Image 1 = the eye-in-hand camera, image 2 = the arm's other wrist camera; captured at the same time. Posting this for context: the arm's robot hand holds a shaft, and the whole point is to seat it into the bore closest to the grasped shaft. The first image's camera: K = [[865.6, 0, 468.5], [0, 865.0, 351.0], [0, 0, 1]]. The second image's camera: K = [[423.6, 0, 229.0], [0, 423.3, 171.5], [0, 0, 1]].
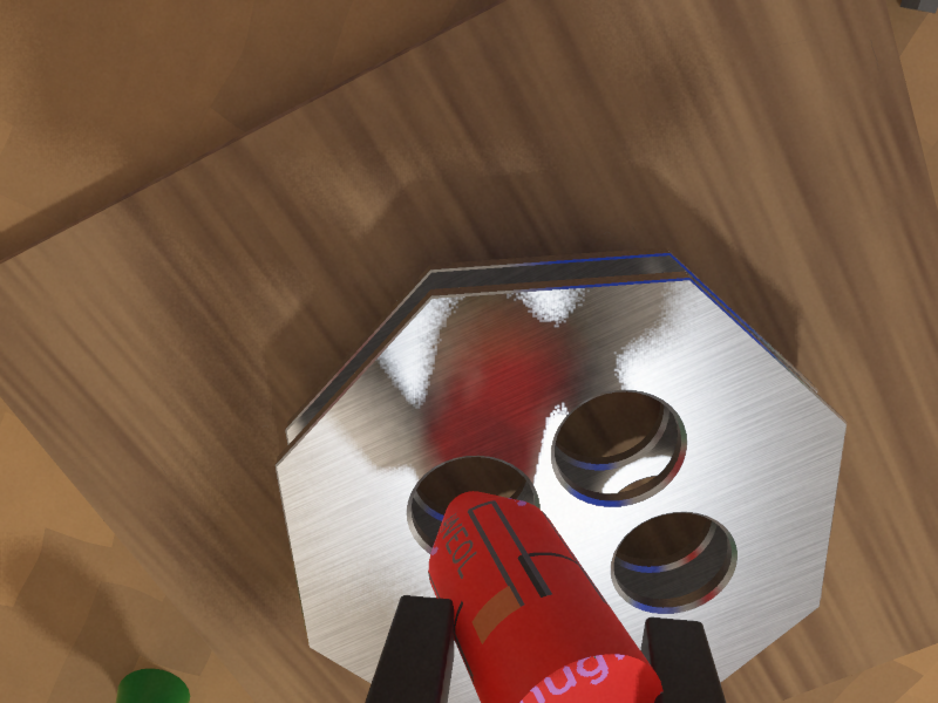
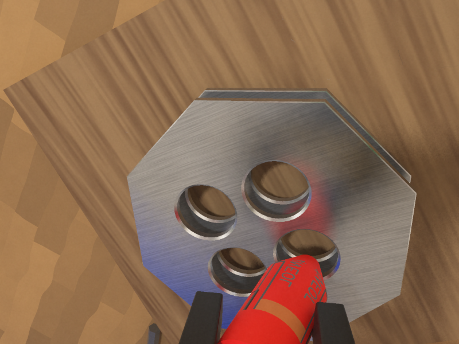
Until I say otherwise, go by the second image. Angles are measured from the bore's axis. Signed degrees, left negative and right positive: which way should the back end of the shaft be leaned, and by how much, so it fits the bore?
+14.7°

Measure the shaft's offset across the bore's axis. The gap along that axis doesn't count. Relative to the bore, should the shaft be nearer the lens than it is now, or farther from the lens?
Nearer

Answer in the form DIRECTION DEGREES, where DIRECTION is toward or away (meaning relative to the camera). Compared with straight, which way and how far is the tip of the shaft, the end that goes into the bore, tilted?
toward 1.7

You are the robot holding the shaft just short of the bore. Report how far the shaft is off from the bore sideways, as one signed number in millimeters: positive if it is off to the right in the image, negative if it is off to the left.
+1 mm
